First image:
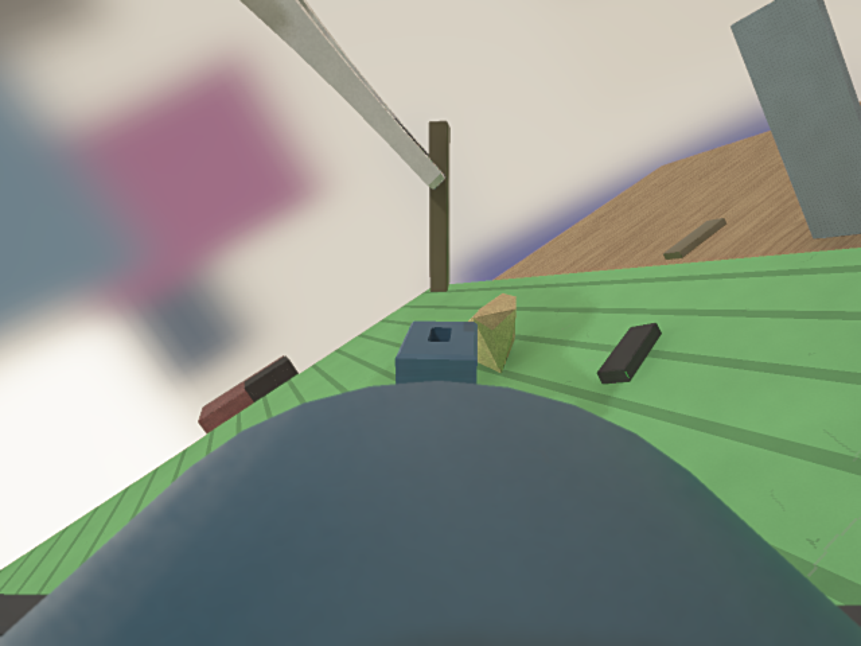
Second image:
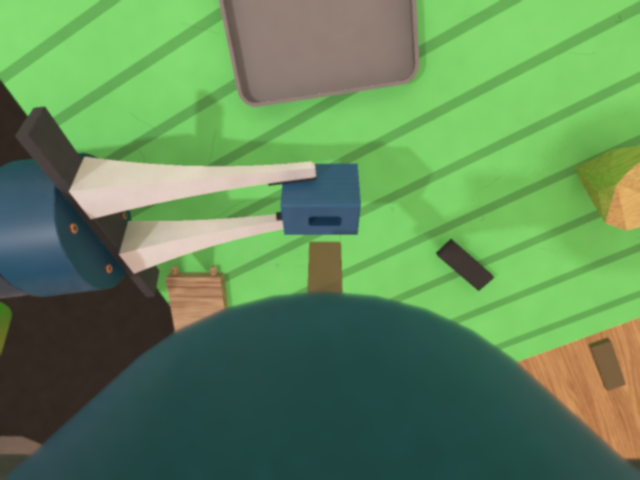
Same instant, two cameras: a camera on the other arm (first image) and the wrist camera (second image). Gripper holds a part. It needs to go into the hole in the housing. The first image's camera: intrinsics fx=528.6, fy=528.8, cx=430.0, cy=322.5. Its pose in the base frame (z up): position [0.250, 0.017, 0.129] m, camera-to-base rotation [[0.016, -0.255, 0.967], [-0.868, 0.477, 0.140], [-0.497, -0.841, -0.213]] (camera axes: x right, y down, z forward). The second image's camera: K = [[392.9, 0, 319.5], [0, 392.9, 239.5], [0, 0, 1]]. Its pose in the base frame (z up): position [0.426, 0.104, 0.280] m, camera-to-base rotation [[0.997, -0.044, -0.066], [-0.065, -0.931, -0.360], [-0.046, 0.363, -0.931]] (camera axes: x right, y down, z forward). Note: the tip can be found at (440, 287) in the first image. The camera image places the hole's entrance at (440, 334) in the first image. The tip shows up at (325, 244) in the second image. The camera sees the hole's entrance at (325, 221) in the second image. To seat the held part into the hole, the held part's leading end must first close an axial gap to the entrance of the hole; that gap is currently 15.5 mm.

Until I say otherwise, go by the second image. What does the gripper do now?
It's lined up and straight, so push it straight in.
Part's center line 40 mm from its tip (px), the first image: (439, 156)
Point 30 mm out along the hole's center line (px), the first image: (440, 242)
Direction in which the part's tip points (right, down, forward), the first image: [0.01, 0.97, 0.25]
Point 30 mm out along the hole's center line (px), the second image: (325, 268)
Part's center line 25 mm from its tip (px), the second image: (325, 287)
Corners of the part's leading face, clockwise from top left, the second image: (308, 241), (341, 241), (340, 248), (309, 248)
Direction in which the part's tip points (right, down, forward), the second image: [0.01, -0.77, 0.63]
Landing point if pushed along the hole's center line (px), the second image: (325, 221)
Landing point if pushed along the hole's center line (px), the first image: (440, 334)
